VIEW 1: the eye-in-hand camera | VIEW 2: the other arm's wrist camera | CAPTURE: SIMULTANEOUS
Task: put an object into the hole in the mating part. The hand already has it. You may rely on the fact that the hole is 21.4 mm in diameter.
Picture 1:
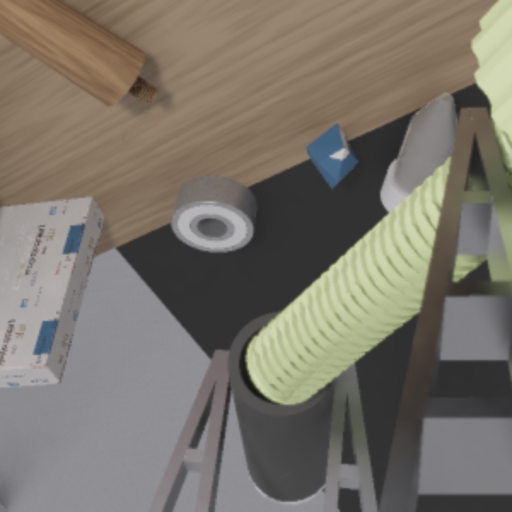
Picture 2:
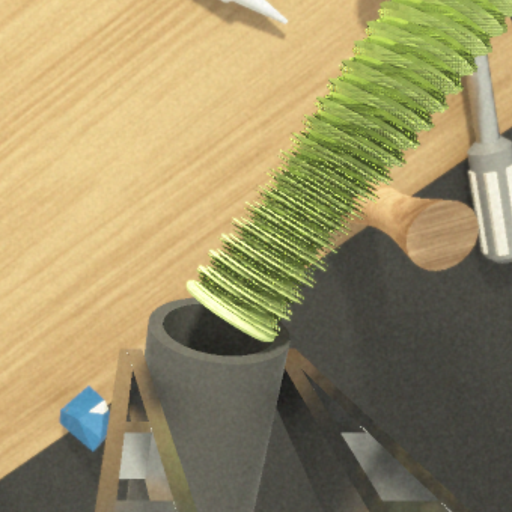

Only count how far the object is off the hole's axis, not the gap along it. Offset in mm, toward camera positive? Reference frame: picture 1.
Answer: 3 mm
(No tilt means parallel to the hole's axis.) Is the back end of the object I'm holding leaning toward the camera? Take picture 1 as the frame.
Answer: No.
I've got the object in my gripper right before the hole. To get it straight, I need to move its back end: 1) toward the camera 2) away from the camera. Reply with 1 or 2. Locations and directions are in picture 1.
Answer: 1
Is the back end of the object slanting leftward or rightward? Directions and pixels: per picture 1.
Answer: It slants rightward.
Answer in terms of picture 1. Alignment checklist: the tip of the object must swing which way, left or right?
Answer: right
